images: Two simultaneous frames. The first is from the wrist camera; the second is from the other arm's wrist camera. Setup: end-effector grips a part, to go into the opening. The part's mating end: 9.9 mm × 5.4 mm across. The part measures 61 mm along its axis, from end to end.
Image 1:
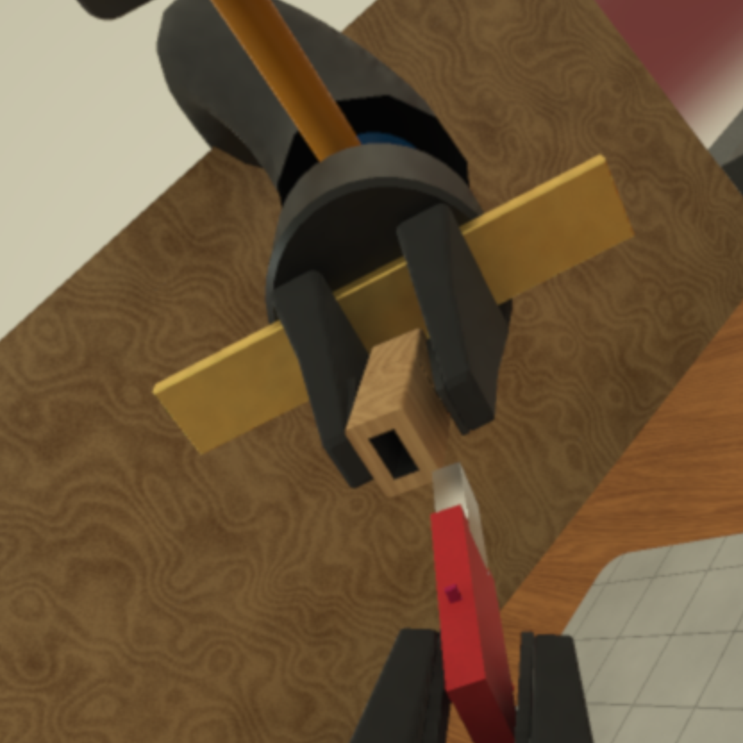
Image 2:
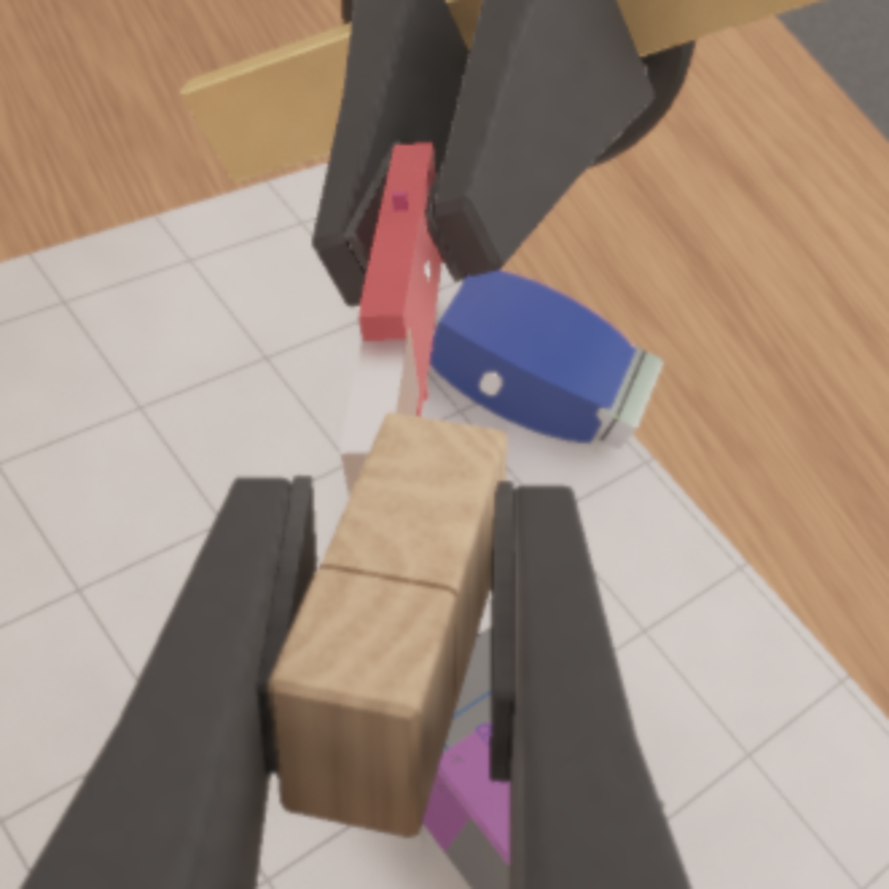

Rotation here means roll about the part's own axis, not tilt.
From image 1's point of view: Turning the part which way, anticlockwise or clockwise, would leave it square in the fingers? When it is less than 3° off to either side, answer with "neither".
clockwise

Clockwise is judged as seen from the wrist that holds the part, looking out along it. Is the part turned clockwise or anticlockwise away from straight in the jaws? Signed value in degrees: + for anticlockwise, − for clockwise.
19

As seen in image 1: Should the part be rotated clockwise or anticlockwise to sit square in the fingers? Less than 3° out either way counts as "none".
clockwise

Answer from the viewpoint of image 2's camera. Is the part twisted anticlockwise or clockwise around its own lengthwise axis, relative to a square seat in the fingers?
clockwise
